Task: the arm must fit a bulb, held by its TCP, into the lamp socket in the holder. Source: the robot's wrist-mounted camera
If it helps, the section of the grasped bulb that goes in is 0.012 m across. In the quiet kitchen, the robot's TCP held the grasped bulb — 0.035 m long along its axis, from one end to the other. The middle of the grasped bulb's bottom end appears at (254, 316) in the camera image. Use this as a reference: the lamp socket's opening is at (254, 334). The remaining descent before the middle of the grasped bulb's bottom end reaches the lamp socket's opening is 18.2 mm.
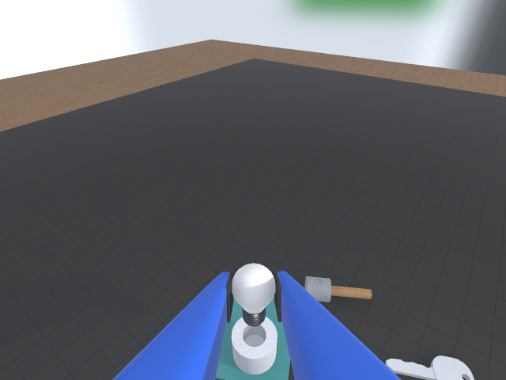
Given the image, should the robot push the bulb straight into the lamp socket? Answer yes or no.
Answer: Yes. It's lined up and straight, so guide it straight in.
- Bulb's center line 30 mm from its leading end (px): (253, 279)
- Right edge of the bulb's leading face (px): (265, 316)
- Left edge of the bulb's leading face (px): (243, 316)
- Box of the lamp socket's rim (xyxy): [242, 323, 266, 346]
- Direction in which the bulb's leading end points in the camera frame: [0.01, 0.81, 0.58]
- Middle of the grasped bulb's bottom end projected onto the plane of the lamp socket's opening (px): (254, 334)
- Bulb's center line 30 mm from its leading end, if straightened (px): (253, 279)
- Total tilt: 0°
